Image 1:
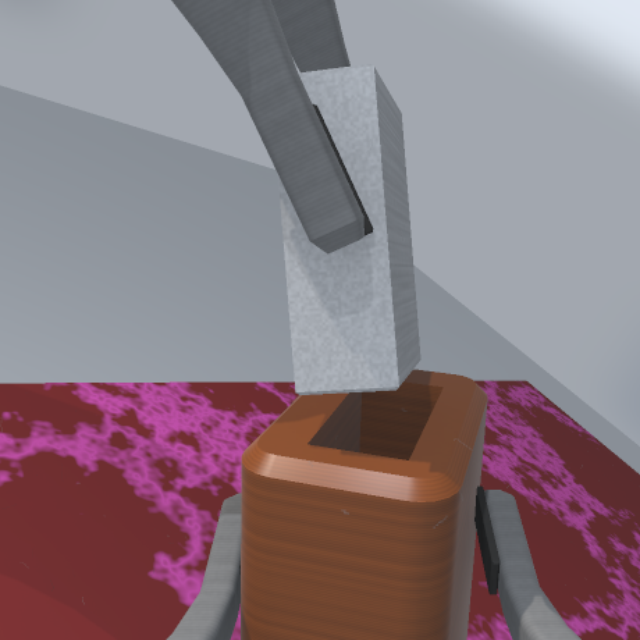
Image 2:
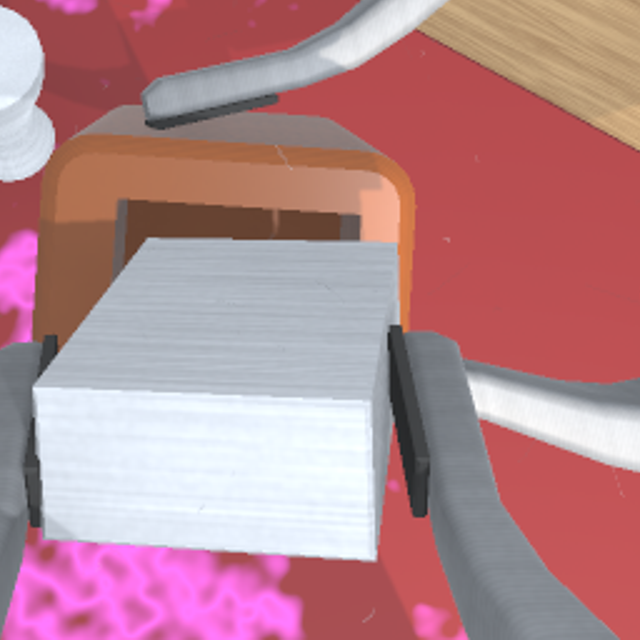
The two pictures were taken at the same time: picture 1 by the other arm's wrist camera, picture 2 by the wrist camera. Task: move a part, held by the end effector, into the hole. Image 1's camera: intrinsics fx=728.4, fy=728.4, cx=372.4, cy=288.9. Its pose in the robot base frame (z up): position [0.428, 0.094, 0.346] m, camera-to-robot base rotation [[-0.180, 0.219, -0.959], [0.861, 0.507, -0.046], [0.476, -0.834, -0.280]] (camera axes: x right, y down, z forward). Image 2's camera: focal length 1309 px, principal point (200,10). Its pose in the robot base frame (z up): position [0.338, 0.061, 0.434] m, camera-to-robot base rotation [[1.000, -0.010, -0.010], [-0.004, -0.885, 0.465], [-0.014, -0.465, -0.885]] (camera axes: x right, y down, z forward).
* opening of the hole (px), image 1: (382,412)
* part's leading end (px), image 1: (365,377)
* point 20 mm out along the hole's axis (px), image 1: (390,263)
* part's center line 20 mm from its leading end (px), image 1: (353,218)
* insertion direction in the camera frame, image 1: [-0.04, 0.97, 0.23]
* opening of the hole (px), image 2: (235,267)
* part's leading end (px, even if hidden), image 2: (273,297)
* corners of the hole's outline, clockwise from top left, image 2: (117,198), (361,214), (353,337), (108,320)
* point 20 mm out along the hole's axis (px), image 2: (239,308)
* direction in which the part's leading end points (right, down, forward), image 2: [0.20, -0.14, 0.97]
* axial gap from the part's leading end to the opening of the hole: 6.0 mm
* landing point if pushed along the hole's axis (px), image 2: (270,285)
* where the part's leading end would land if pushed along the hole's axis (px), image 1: (363,421)

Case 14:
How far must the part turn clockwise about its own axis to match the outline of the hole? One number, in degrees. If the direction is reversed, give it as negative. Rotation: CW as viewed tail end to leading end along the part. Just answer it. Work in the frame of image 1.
5

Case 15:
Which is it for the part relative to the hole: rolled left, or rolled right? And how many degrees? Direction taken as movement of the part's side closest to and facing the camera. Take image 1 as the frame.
5 deg right

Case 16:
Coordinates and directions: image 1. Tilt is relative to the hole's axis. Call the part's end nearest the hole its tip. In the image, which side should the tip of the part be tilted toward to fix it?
Left

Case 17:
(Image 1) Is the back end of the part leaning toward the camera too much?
No

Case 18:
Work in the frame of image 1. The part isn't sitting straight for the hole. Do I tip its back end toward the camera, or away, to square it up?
Toward

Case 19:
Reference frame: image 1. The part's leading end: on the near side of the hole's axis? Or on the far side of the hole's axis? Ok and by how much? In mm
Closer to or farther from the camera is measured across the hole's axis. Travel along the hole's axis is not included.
3.2 mm to the near side

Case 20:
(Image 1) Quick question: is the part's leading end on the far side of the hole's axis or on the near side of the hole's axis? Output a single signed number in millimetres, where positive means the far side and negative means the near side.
-3.2
